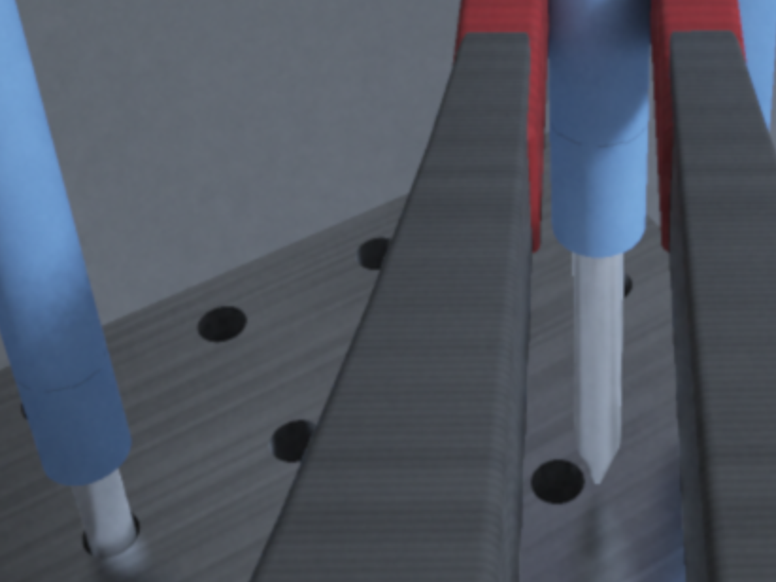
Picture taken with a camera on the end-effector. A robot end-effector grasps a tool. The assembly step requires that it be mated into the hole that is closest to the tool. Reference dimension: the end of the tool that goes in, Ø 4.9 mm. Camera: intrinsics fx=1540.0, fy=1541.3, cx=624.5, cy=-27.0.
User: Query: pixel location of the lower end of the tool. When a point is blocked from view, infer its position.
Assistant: (597, 481)
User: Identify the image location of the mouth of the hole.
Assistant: (557, 481)
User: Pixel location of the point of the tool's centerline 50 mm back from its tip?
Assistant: (598, 157)
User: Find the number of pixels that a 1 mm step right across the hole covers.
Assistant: 8.9
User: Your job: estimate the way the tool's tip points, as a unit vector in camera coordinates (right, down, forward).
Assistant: [-0.01, 0.80, 0.60]
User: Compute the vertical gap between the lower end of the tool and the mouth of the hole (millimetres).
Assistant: 1.4 mm
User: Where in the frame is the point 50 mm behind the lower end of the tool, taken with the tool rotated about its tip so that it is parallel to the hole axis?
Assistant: (594, 137)
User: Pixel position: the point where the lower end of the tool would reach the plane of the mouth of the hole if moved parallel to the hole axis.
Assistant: (597, 489)
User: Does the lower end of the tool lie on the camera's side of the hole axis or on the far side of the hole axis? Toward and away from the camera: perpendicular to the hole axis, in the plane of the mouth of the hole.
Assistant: camera's side
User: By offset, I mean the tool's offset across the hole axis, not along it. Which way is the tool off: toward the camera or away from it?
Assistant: Toward the camera, 1.2 mm.
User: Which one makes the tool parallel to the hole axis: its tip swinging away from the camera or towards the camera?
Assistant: towards
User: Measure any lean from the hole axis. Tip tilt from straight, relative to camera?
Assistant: 3.1° away from the camera.
